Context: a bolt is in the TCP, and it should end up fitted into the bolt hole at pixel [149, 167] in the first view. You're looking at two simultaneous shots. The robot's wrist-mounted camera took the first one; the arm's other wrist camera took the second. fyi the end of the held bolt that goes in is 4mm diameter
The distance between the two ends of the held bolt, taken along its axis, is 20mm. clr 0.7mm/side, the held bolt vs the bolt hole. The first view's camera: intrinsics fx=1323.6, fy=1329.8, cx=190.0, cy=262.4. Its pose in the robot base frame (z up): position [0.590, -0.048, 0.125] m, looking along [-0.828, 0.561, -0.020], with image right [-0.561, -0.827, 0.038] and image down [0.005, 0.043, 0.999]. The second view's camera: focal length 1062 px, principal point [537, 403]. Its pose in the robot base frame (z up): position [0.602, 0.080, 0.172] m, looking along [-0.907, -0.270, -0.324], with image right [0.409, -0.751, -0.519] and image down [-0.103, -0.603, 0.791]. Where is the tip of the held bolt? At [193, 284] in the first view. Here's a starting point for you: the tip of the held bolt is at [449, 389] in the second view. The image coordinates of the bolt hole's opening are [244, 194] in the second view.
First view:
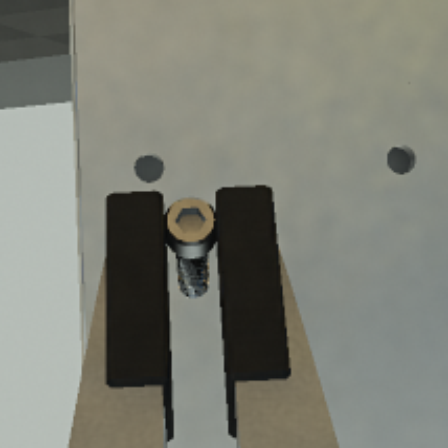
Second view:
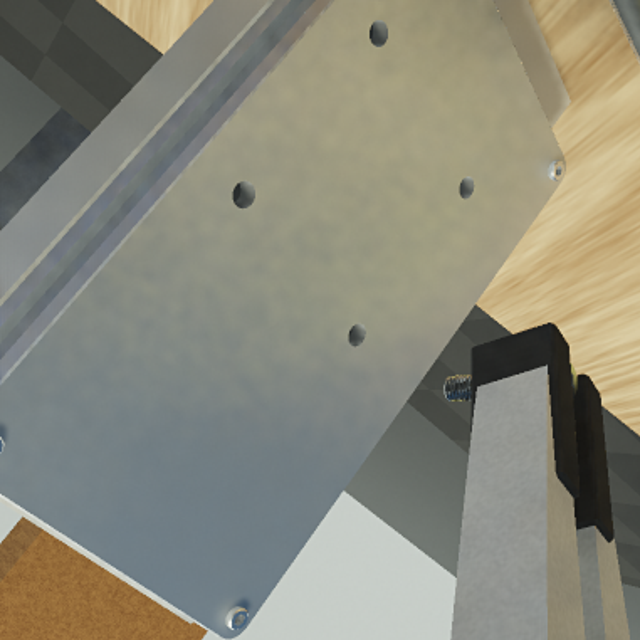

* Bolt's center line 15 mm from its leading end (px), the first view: [191, 238]
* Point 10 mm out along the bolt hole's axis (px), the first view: [150, 162]
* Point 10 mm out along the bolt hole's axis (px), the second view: [277, 204]
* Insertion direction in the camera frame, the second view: [-0.78, -0.29, 0.55]
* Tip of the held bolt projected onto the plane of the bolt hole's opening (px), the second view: [183, 288]
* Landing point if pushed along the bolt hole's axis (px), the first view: [169, 286]

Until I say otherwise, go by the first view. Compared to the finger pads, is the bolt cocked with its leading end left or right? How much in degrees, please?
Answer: 0 deg

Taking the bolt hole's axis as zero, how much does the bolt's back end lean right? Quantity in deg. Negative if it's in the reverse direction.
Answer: -4

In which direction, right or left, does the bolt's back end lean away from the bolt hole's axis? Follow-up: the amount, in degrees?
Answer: 4 deg left

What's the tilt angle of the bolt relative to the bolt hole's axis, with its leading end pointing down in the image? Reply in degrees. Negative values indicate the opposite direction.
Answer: 21

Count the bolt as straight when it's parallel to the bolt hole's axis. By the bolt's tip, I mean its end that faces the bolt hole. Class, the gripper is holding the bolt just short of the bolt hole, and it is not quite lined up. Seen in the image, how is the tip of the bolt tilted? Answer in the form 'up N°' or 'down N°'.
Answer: down 21°

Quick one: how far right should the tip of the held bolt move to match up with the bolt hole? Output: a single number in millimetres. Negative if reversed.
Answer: -4

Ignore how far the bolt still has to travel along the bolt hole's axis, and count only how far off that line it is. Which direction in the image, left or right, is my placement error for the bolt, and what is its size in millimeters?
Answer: Right, 4 mm

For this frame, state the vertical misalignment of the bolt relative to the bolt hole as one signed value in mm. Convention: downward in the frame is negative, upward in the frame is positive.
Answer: -21 mm

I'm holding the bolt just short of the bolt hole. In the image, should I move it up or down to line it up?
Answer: up
